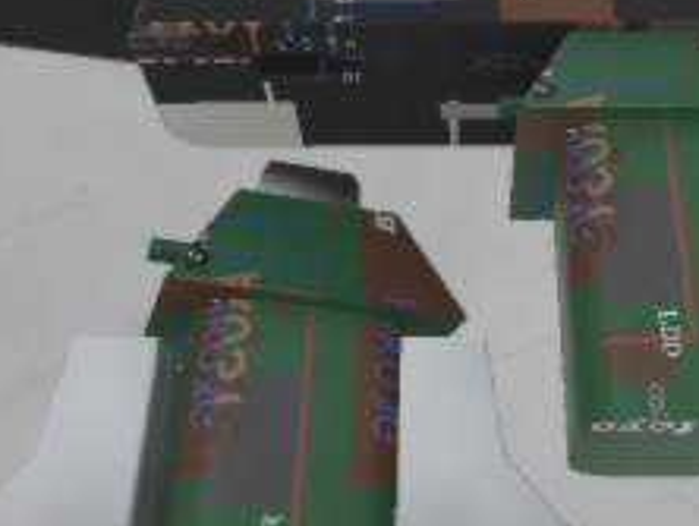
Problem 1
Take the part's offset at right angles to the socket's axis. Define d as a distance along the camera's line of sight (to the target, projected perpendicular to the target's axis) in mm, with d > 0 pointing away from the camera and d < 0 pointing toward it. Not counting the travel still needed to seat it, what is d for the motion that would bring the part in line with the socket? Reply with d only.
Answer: -11.7

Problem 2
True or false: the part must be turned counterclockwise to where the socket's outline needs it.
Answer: True

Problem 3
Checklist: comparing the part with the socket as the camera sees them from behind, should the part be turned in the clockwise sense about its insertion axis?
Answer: No

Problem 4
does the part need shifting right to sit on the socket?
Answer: no

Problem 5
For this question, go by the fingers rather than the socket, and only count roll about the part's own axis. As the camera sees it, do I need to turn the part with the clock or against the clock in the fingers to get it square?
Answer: against

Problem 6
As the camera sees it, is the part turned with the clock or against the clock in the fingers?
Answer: with
